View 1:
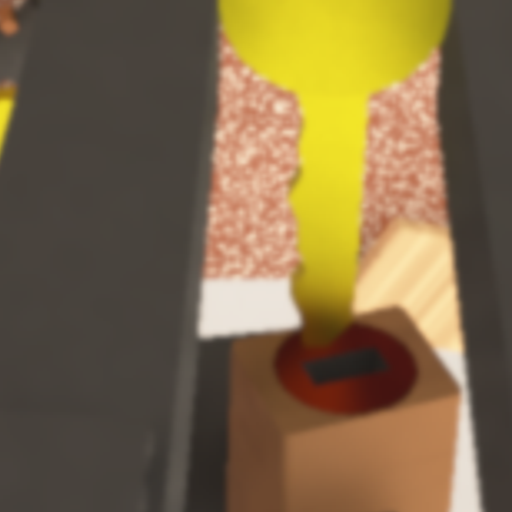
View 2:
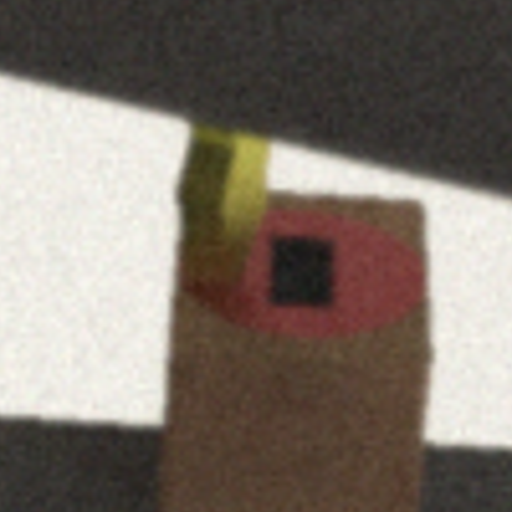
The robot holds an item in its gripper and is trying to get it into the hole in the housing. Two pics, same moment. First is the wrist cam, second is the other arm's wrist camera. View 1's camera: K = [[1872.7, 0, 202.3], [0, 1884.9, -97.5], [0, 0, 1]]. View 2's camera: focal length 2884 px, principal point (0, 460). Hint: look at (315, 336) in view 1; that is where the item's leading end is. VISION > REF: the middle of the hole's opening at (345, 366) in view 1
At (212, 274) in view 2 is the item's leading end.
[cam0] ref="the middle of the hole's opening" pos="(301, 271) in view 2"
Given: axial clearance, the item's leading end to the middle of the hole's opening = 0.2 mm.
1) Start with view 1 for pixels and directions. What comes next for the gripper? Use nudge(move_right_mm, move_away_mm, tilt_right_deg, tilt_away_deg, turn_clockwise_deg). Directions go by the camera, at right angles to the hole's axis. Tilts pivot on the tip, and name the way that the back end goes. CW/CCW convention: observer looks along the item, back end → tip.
nudge(2.7, -3.5, 0, 0, -23)
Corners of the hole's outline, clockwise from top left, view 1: (300, 363), (375, 346), (391, 369), (315, 387)
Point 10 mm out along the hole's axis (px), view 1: (351, 269)
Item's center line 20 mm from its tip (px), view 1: (325, 138)
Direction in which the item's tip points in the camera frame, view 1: [-0.02, 0.90, 0.43]
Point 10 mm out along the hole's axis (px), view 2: (316, 89)
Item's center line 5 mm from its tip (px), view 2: (218, 184)
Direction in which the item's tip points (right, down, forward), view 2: [-0.02, 0.83, 0.56]
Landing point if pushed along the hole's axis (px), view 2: (212, 276)
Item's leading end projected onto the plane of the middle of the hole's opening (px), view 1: (314, 337)
